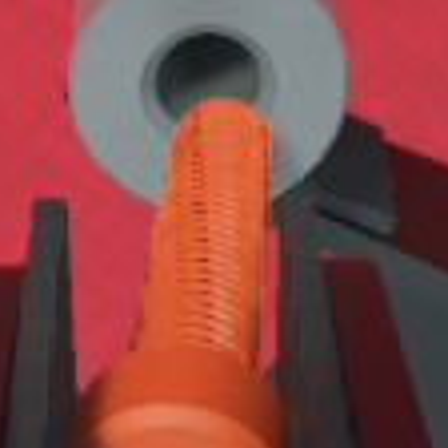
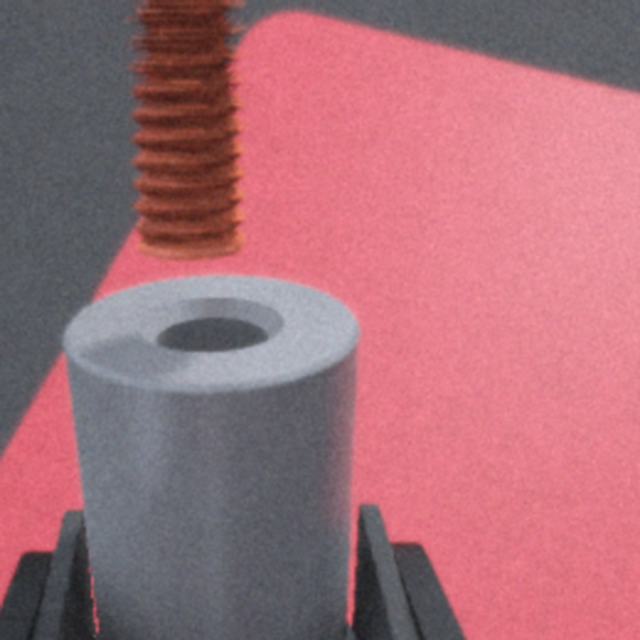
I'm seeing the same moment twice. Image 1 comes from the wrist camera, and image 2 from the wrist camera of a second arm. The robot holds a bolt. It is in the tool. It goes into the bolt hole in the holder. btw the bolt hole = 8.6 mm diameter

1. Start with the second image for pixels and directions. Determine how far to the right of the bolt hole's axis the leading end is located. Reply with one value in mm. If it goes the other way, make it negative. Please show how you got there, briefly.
Leading end at (190, 249), bolt hole at (211, 323)
Gap along the axis ≈ 6.2 mm
Pushed straight in, it lands at (194, 332)
Its miss has a component of 17.0 px left
Scale that way ≈ 13.3 px/mm
Offset = 17.0 / 13.3 = 1.3 mm
=> -1.3
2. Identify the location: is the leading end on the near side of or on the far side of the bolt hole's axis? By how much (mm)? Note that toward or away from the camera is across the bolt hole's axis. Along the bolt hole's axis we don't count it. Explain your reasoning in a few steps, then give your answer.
The second image: leading end at (190, 249), bolt hole at (211, 323)
The first image: leading end at (223, 144), bolt hole at (208, 89)
Let g be the gap along the axis, d the offset away from the second image's camera, and s the offset to the right in the second image
s ≈ -1.3 mm
In the second image it looks 5.2 mm out along the axis: 0.93 g + 0.37 d = 5.2
In the first image it looks 0.9 mm across the axis (right is positive): -0.9 d + 0.44 s = 0.9
Solving: g = 6.2 mm, d = -1.6 mm
=> 1.6 mm to the near side
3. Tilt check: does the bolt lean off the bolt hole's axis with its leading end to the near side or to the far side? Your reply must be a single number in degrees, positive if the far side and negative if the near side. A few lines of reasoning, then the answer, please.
Leading end at (190, 249)
10 mm back along its center line: (187, 95)
If it were straight, that would be at (183, 97)
The difference has a component of 3.2 px to the far side
At about 3.08 px/mm, that's 3.2 / 3.08 = 1.0 mm
Its rear end leans asin(1.0 / 10) = 6° that way, so its leading end points to the near side
=> -6
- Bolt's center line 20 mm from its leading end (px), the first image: (207, 256)
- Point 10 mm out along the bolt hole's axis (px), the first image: (211, 144)
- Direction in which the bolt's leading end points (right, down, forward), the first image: [0.09, -0.48, 0.87]
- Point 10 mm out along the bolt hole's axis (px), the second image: (206, 187)
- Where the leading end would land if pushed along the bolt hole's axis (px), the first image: (220, 110)
